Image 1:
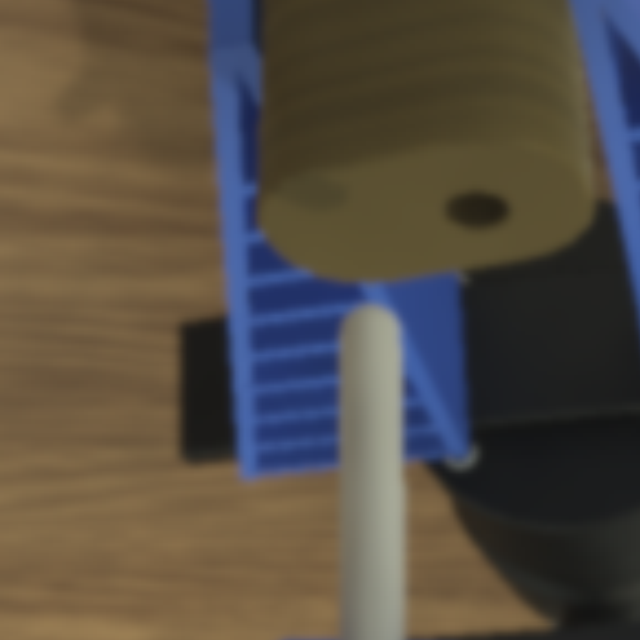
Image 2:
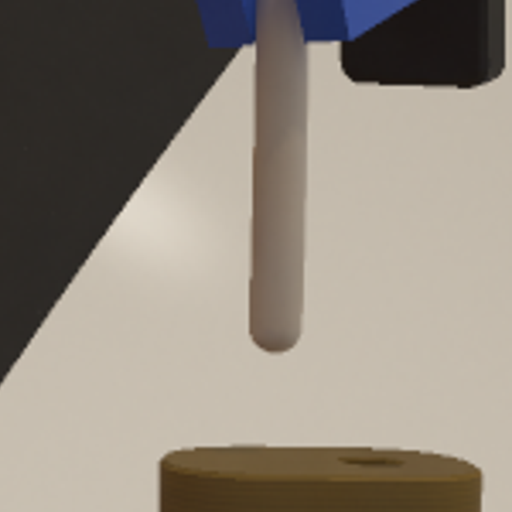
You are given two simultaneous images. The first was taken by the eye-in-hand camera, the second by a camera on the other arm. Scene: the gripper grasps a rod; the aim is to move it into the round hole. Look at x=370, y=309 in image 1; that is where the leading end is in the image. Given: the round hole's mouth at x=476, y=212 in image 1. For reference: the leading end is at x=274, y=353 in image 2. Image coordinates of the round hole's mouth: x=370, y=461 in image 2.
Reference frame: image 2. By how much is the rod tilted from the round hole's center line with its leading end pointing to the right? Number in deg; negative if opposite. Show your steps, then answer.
Leading end at x=274, y=353
30 mm back along its center line: x=282, y=37
If it were straight, that would be at x=275, y=34
The difference has a component of 6.2 px to the right
At about 10.92 px/mm, that's 6.2 / 10.92 = 0.6 mm
Its rear end leans asin(0.6 / 30) = 1° that way, so its leading end points to the left
Final answer: -1
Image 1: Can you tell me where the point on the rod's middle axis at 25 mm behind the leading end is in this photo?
x=371, y=588
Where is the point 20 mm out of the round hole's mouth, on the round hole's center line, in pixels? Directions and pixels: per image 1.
x=482, y=421
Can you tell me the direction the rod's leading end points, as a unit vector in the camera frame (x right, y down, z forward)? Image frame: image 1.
[0.05, -0.95, 0.30]
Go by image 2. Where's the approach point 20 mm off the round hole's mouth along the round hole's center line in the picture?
x=376, y=242
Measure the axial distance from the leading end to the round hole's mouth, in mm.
9.6 mm
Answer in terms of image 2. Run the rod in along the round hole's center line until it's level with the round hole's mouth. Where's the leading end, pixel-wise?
x=272, y=455
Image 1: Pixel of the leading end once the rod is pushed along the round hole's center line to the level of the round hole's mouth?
x=370, y=213
